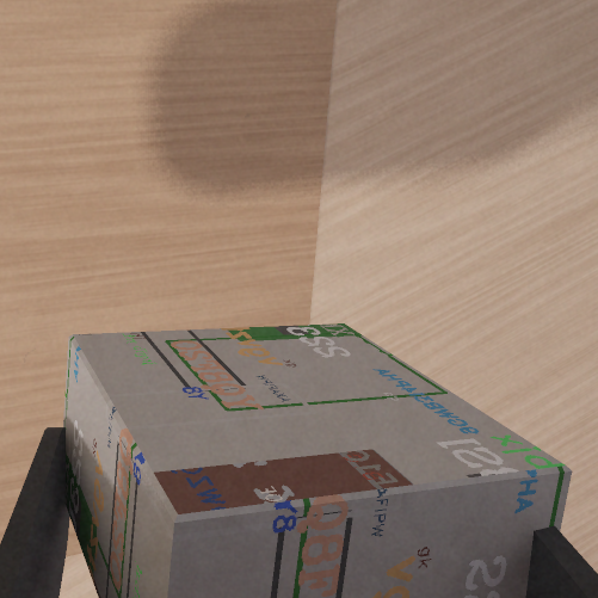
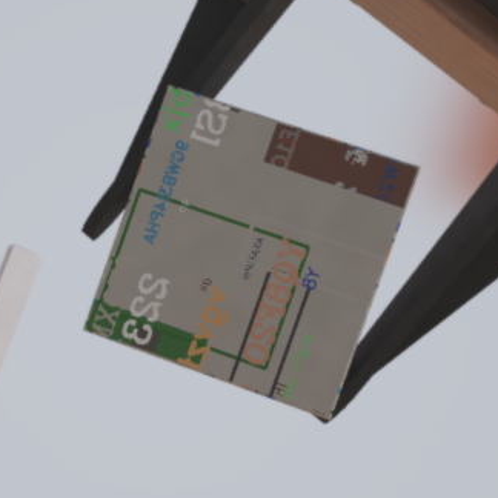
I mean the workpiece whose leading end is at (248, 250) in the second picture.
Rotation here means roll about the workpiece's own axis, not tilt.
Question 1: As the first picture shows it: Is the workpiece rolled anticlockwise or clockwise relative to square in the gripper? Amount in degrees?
19° anticlockwise
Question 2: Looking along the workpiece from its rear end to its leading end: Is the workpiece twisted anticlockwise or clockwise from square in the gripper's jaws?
clockwise
